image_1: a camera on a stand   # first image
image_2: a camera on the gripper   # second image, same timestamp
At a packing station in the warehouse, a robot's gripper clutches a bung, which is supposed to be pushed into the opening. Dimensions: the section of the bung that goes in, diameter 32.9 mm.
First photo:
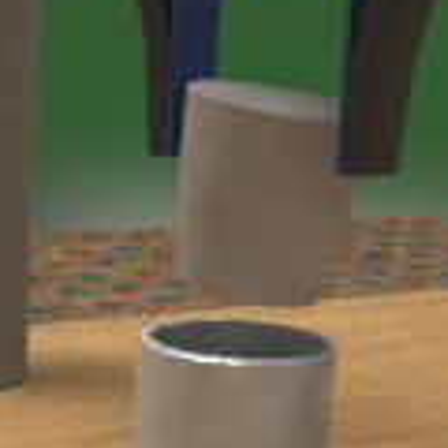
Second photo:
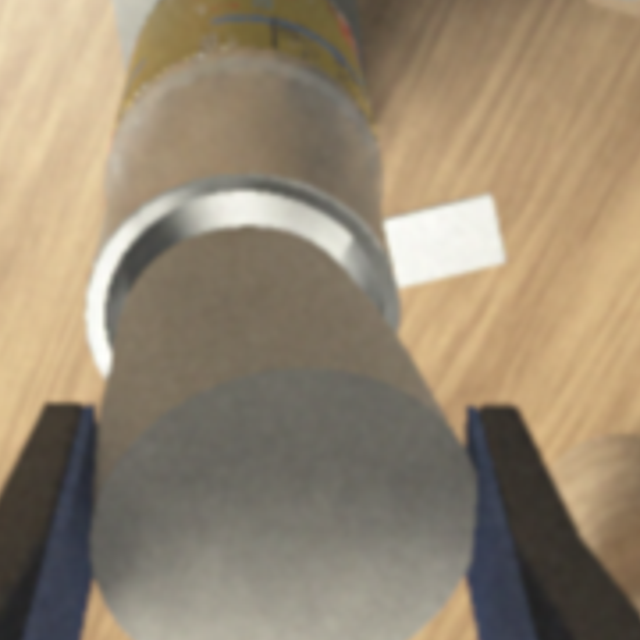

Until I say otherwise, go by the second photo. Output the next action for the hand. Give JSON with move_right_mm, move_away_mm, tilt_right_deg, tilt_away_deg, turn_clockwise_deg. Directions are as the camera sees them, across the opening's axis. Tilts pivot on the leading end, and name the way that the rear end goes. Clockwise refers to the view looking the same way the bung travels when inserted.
{"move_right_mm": 0.1, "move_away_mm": 3.3, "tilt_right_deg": -7, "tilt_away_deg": 0, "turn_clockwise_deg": 0}
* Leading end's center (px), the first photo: [249, 286]
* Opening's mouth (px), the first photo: [237, 339]
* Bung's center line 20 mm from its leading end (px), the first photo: [266, 183]
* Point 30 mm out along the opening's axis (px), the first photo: [247, 181]
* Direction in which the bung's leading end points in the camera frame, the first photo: [-0.16, 0.92, 0.35]
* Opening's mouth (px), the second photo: [243, 320]
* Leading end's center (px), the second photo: [242, 337]
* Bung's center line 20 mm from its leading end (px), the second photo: [265, 438]
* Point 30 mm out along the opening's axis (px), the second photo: [242, 468]
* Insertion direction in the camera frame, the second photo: [-0.01, -0.41, 0.91]
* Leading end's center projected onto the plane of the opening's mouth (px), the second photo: [242, 296]
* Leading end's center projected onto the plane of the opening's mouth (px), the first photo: [246, 336]
